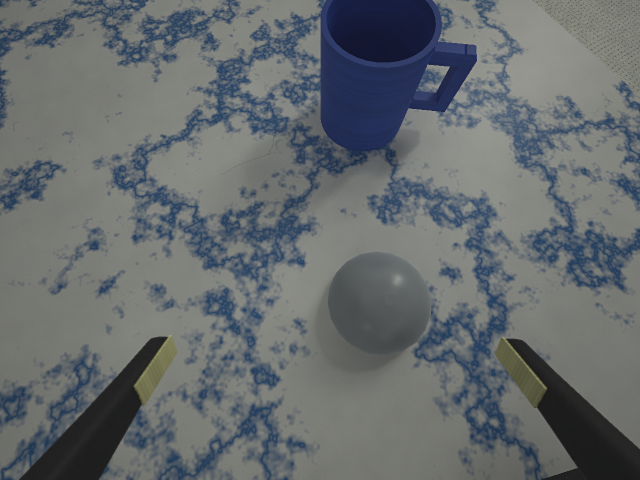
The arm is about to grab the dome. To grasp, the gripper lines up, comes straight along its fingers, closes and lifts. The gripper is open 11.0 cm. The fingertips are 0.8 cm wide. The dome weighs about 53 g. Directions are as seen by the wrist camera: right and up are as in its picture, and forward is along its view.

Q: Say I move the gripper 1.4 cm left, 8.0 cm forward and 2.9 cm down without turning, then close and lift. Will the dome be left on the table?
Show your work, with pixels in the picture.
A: Open fingertips: (222, 339) and (391, 340)
Their height above the table: 0.8 cm
Way in: a finger hits the dome at (396, 348).
Answer: Yes

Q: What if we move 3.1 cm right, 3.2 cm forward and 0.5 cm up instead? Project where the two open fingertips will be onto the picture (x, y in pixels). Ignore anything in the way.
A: (279, 304) and (515, 305)

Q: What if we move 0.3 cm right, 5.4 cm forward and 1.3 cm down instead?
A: (235, 328) and (434, 329)

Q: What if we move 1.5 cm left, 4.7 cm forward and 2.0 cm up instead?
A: (196, 270) and (407, 271)

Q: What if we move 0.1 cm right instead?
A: (178, 343) and (501, 345)
